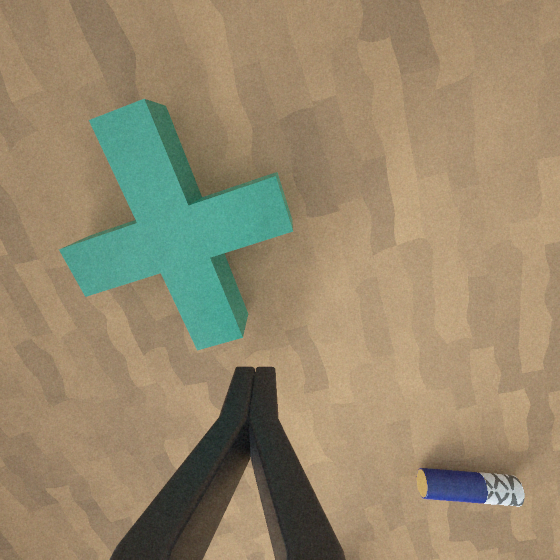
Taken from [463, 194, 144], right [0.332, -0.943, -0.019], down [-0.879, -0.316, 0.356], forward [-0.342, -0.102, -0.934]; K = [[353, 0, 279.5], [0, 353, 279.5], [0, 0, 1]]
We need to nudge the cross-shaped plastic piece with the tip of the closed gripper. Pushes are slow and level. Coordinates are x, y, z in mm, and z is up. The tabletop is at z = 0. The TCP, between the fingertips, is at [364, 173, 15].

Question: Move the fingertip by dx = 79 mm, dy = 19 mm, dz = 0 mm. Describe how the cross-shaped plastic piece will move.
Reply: It slides, and turns counterclockwise by about 50° (seen from above).
